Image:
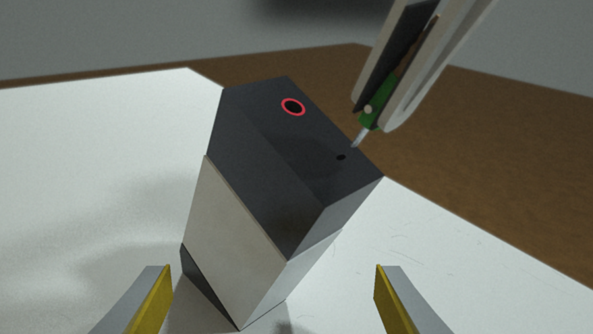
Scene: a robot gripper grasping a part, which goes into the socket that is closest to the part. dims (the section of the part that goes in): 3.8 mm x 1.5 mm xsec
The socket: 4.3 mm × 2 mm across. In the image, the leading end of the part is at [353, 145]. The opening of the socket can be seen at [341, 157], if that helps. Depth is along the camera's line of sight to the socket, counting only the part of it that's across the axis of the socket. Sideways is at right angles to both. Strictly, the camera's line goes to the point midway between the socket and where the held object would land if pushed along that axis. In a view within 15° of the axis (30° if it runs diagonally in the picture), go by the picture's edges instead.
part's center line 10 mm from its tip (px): [372, 119]

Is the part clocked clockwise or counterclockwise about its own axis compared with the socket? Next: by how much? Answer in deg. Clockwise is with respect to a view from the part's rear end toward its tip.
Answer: Hard to tell from this view: somewhere between 19 deg clockwise and 13 deg counterclockwise. A closer look or another angle would help.
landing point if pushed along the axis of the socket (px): [342, 162]

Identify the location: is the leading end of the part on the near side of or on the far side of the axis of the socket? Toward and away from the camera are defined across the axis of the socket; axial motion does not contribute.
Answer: near side

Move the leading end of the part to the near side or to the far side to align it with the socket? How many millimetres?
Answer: far side, 1.8 mm

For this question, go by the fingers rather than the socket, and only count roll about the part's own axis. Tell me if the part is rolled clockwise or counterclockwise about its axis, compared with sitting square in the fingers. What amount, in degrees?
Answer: Unclear from this view: somewhere between 26 deg clockwise and 5 deg counterclockwise. I'd look again from closer, or from another side.
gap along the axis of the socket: 7.6 mm
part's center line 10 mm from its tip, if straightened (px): [369, 120]

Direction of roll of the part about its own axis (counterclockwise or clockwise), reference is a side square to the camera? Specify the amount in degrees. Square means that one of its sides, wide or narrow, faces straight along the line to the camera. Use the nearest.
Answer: Hard to tell from this view: somewhere between 36 deg clockwise and 4 deg clockwise. I'd look again from closer, or from another side.

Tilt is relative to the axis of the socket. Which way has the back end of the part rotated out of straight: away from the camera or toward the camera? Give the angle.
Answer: Away from the camera, 8°

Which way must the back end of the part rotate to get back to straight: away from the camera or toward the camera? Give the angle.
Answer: Toward the camera, 8°
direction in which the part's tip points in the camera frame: [-0.42, 0.66, 0.62]
